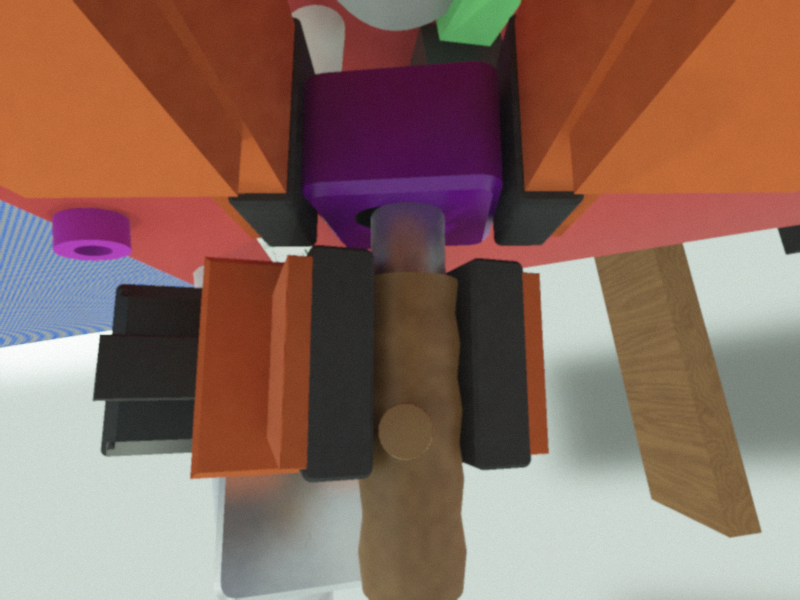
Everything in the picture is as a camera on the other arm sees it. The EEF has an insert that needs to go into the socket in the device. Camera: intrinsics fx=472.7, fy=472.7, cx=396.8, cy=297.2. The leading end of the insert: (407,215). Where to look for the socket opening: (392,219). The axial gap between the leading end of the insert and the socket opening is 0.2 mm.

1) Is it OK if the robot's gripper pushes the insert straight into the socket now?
Not yet. Move the insert 2 mm to the left and 2 mm away from the viewer. Then guide it straight in.
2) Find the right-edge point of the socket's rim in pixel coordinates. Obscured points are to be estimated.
(430,218)
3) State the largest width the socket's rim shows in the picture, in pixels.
75
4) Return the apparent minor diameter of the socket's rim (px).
25
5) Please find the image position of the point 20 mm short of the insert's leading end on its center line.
(409,362)
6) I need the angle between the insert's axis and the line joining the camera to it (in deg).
70
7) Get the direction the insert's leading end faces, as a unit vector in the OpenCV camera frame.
[-0.01, -0.98, 0.18]
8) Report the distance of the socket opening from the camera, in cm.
6.8 cm
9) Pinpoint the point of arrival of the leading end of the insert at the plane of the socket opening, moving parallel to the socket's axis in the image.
(407,213)
